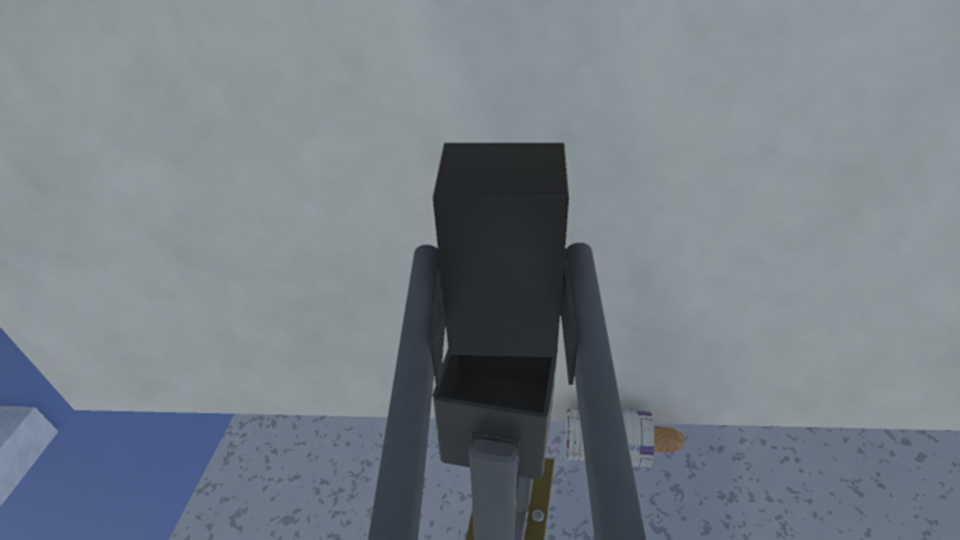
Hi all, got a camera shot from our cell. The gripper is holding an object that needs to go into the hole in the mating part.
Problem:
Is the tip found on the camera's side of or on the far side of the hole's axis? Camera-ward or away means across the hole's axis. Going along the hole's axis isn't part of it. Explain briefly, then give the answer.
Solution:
Tip at (503, 325), hole at (497, 370)
Gap along the axis ≈ 23.4 mm
Pushed straight in, it lands at (503, 386)
Its miss has a component of 16.1 px towards the camera
Scale that way ≈ 2.98 px/mm
Offset = 16.1 / 2.98 = 5.4 mm
Answer: camera's side

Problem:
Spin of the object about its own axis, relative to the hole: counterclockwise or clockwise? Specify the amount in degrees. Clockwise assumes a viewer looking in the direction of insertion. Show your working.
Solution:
Across its tip, its midline runs from (452, 324) to (555, 326)
Matched to the hole, that would run from (453, 319) to (555, 332)
So it's rolled about 8° counterclockwise
Answer: counterclockwise, 8°

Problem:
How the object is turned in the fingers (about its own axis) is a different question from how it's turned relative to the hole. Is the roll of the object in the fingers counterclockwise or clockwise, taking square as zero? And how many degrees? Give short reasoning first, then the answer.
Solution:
Across its tip, its midline runs from (452, 324) to (555, 326)
Square in the fingers, that would run from (452, 325) to (555, 325)
So it's rolled about 2° clockwise
Answer: clockwise, 2°

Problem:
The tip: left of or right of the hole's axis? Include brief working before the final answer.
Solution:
Tip at (503, 325), hole at (497, 370)
Gap along the axis ≈ 23.4 mm
Pushed straight in, it lands at (503, 386)
Its miss has a component of 5.7 px right
Scale that way ≈ 3.74 px/mm
Offset = 5.7 / 3.74 = 1.5 mm
Answer: right

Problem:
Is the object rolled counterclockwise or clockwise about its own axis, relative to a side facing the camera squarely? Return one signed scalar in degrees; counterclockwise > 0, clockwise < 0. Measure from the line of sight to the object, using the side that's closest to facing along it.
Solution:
-2

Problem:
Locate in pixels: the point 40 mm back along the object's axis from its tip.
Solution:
(502, 183)

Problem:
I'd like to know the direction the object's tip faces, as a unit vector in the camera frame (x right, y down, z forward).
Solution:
[0.03, 0.75, 0.66]

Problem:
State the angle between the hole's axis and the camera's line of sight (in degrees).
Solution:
39°
